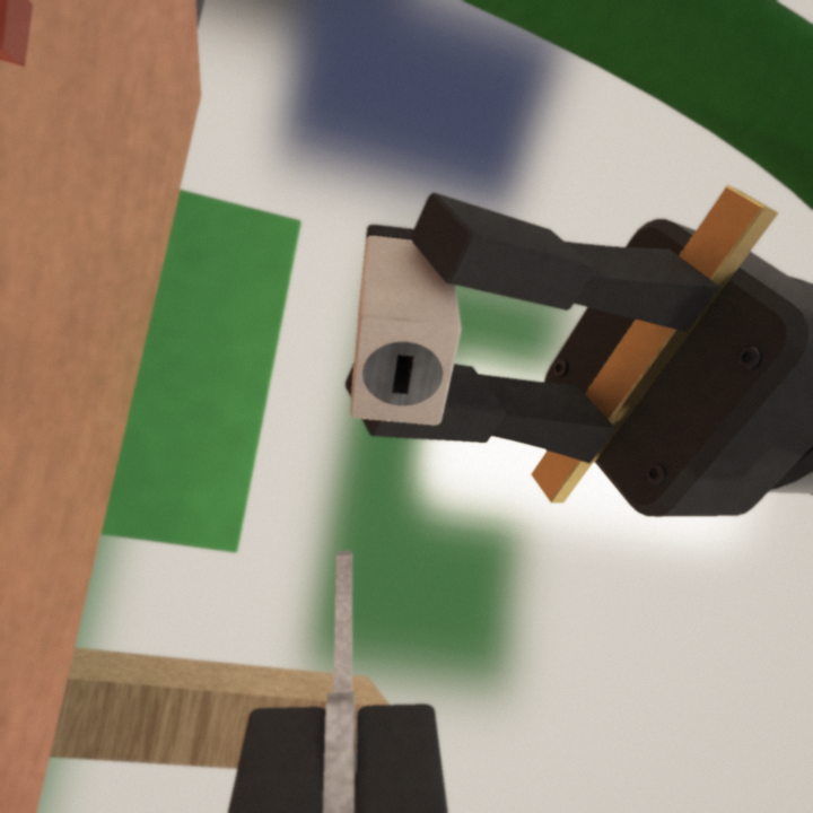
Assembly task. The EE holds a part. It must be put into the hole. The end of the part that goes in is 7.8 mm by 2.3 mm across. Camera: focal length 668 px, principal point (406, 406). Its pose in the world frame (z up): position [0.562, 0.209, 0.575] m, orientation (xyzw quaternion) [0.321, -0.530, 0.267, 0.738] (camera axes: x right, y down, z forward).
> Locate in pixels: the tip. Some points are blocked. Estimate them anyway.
(344, 555)

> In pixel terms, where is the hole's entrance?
(402, 374)

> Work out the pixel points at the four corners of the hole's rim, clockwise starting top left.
(397, 354), (414, 356), (407, 394), (391, 392)

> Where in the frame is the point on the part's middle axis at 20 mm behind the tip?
(343, 667)

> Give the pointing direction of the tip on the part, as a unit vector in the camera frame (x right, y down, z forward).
[-0.06, -0.64, 0.76]

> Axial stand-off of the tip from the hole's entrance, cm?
2.10 cm

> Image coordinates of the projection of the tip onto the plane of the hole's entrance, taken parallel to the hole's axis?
(351, 466)

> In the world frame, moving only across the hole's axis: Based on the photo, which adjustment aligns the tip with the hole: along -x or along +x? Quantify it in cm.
2.38 cm +x

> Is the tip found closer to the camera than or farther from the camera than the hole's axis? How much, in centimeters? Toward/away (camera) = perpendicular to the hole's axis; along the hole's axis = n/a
2.24 cm farther

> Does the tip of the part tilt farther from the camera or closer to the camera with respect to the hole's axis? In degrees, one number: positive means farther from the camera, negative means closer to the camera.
0

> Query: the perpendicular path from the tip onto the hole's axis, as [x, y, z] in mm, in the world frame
[23.8, 0.1, 3.1]

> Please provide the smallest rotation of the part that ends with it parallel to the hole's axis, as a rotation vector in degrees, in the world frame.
[-3, 0, 1]
